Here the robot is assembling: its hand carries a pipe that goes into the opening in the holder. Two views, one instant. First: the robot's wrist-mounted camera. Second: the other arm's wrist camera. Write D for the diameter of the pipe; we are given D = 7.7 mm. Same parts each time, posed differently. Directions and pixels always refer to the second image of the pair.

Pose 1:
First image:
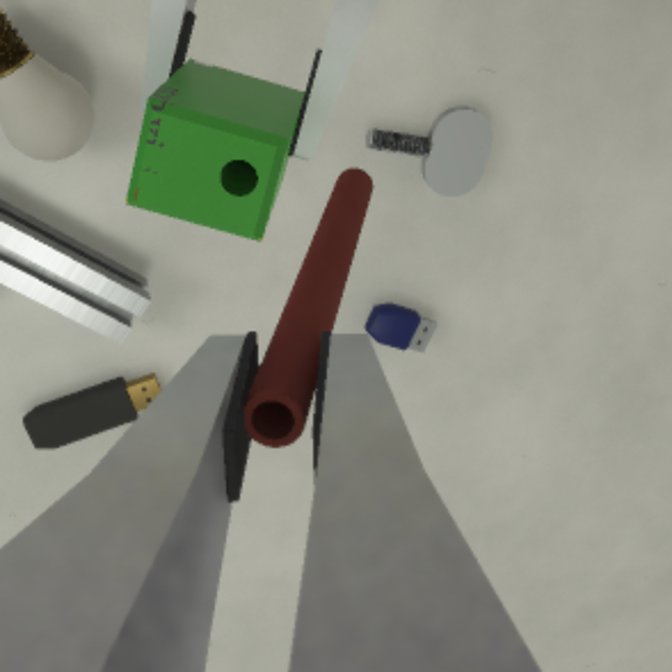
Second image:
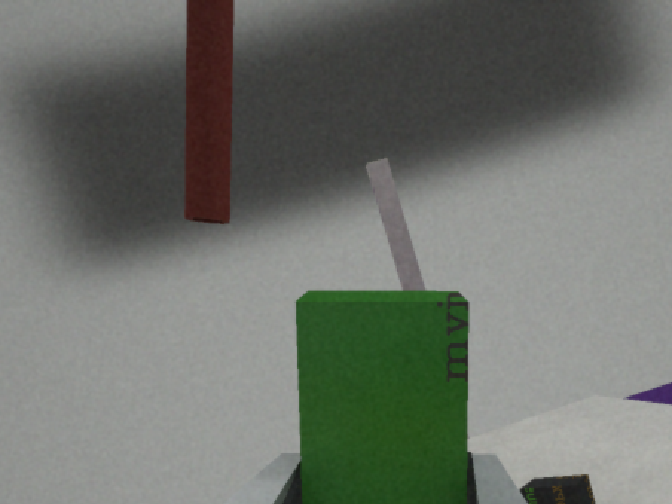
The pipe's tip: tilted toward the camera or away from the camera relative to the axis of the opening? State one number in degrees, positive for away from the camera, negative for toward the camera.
-1

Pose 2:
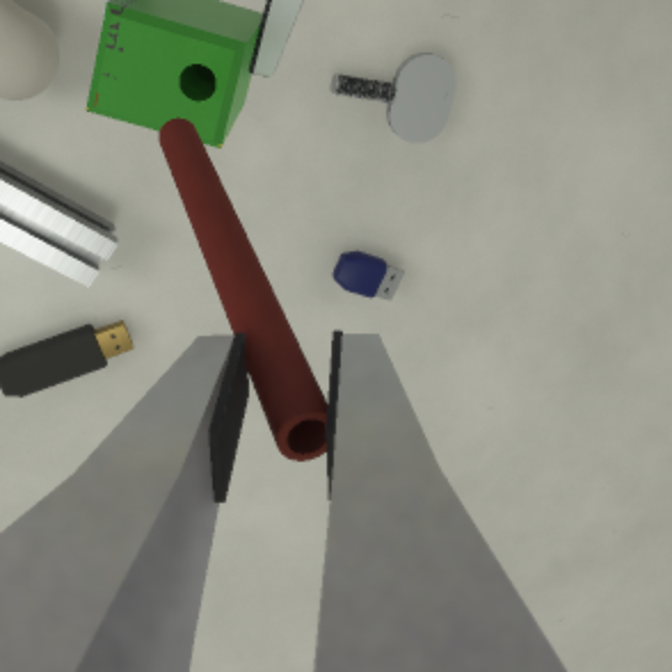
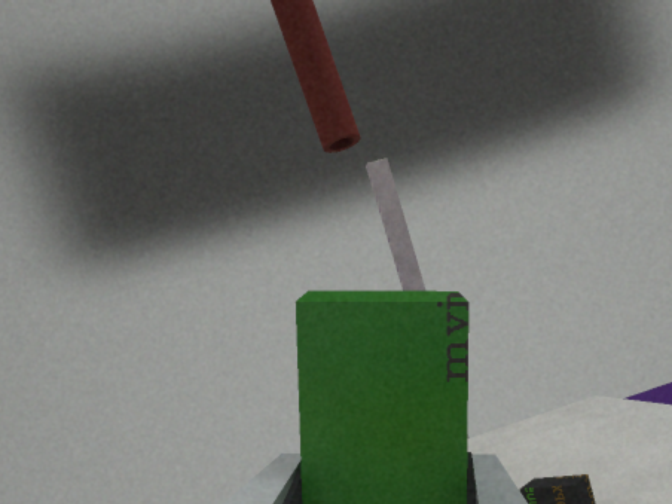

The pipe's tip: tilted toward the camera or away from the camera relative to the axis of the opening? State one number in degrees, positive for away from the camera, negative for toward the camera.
-6
